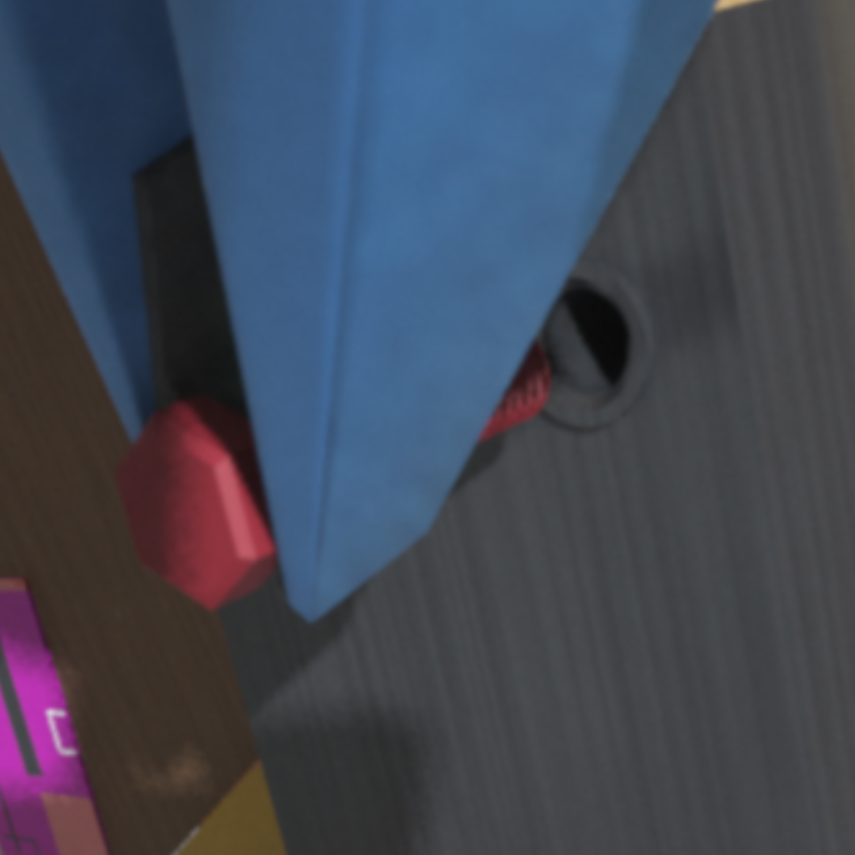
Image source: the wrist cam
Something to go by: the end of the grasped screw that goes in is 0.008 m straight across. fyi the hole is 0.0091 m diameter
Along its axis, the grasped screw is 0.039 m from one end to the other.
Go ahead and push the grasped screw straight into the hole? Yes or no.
Yes. It's lined up and straight, so push it straight in.
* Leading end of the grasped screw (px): (514,371)
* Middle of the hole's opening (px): (577,345)
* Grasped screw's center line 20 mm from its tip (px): (352,441)
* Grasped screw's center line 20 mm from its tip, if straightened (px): (352,441)
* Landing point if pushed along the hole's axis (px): (577,344)
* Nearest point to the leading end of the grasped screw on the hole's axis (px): (513,372)
